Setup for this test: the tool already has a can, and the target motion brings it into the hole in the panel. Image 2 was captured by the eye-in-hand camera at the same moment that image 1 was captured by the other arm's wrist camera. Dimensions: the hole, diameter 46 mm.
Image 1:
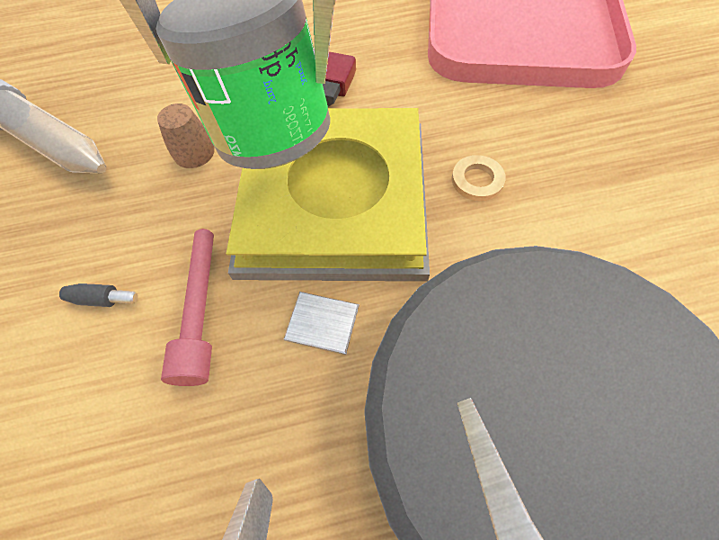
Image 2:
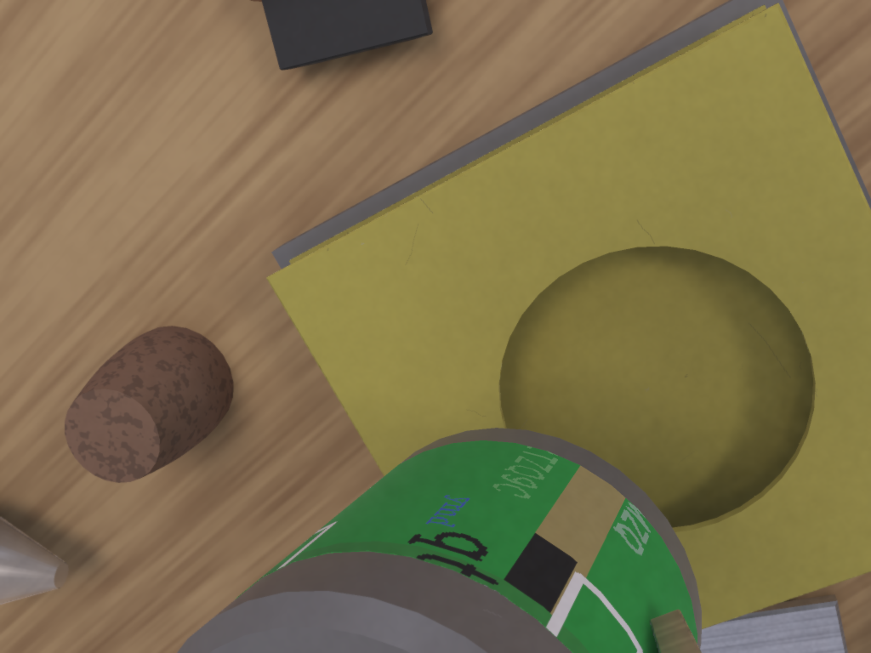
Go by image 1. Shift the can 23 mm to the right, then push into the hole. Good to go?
Not yet. Swing the can's rear end 5° to the right and 12° toward the viewer, pivoting on its leading end. Then make that move, and slide it straight in.
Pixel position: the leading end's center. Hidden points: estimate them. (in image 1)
[274, 134]
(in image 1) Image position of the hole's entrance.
[338, 176]
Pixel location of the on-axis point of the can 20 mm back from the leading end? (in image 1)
[256, 85]
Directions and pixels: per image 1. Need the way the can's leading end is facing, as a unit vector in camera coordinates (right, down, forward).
[0.16, 0.61, 0.77]
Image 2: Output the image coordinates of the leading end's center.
[521, 592]
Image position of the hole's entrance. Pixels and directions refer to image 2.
[652, 396]
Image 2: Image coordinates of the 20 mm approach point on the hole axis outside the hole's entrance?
[659, 454]
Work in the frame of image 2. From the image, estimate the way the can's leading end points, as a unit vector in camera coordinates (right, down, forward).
[0.37, -0.20, 0.91]
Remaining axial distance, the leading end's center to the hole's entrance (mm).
31 mm
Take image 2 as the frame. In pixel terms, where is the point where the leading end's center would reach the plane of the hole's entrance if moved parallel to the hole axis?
[537, 480]
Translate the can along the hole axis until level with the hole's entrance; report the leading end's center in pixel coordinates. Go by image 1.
[288, 185]
